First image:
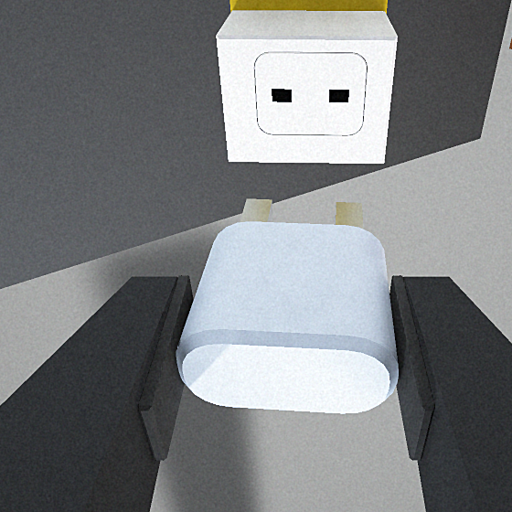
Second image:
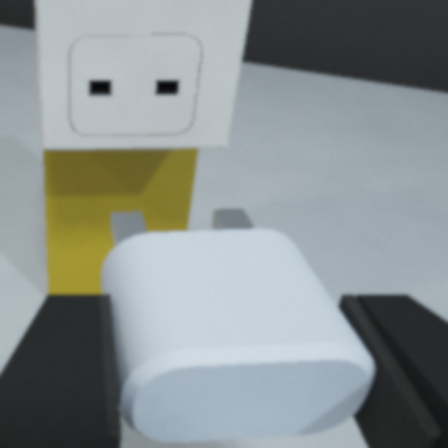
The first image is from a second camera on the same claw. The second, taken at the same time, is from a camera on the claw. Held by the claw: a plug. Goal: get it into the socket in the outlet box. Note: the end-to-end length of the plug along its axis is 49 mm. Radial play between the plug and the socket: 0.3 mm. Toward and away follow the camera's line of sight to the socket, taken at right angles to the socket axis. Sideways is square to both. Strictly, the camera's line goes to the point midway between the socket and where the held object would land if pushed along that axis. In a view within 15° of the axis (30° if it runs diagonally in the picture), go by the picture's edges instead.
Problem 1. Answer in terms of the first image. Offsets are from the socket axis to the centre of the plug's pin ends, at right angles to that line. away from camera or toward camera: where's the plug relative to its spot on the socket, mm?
toward camera, 1.6 mm
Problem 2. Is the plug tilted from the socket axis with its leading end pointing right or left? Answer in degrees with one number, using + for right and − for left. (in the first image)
2.1
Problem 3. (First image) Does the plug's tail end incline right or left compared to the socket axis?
Left
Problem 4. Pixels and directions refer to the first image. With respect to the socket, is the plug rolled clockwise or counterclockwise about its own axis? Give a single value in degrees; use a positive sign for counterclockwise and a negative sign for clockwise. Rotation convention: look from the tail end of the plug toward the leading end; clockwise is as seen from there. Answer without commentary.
0.0
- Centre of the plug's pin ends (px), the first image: (303, 206)
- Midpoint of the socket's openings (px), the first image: (310, 95)
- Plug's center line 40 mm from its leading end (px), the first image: (289, 335)
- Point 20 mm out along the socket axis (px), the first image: (309, 117)
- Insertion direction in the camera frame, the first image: [0.03, -0.54, 0.84]
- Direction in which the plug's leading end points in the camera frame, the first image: [0.06, -0.54, 0.84]
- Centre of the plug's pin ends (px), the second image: (176, 217)
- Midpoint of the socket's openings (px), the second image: (133, 87)
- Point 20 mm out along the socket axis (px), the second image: (141, 111)
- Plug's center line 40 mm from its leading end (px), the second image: (231, 355)
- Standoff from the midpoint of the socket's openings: 76.0 mm
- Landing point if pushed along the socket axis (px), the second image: (135, 92)
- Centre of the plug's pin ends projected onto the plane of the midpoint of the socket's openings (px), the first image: (308, 91)
